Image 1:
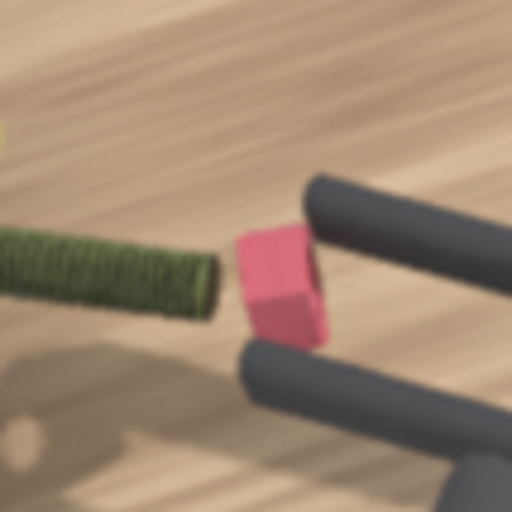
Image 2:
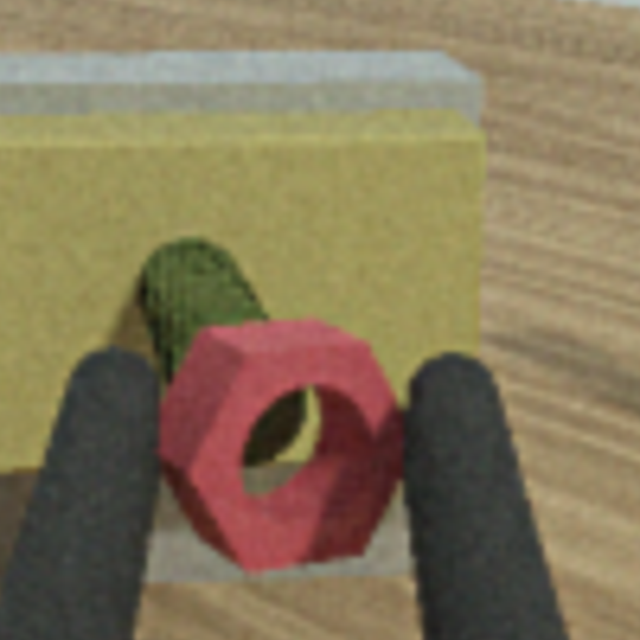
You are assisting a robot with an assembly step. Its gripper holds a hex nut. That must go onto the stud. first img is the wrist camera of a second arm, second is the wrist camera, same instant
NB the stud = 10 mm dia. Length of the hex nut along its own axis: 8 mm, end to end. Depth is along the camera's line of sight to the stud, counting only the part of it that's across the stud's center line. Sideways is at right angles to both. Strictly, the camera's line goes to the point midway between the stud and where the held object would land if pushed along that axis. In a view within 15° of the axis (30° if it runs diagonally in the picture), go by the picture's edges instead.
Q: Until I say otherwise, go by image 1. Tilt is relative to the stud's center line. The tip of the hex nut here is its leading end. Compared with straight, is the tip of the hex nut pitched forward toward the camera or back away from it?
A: The tip is pitched forward toward the camera.
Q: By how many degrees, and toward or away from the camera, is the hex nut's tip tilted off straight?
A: 6 degrees, toward the camera.
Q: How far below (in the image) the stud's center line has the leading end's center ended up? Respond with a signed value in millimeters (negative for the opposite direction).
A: 0.1
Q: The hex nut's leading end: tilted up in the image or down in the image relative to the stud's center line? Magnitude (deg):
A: 17° down
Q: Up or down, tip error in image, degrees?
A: Down 17°
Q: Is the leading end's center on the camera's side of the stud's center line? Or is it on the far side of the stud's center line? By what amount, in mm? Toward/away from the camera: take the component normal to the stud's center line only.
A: 0.0 mm
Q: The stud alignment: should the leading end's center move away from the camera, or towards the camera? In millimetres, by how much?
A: 0.0 mm
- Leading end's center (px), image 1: (251, 294)
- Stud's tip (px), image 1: (212, 289)
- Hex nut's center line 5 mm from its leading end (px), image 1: (289, 288)
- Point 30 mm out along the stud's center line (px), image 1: (436, 318)
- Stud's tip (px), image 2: (246, 407)
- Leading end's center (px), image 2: (255, 428)
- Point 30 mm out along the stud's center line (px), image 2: (307, 536)
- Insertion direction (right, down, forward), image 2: [-0.14, -0.28, 0.95]
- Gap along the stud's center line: 5.3 mm
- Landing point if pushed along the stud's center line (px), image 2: (245, 408)
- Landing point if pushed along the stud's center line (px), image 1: (212, 289)
